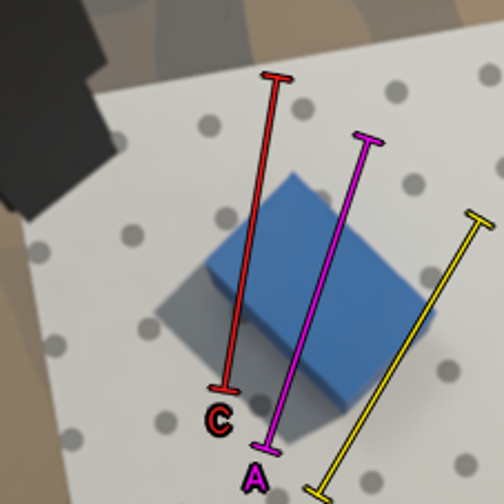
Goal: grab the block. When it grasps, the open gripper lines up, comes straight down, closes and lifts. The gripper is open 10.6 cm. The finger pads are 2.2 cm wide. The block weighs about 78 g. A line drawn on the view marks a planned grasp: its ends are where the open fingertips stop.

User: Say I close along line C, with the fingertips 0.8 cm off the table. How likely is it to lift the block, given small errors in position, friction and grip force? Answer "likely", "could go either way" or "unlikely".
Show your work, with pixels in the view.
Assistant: Open fingertips: [224, 390] and [277, 77]
Way in: clear.
The fingers overlap it by 2.7 cm from their tips.
They meet a corner or a slope.
That's too steep for friction to hold.
Answer: unlikely
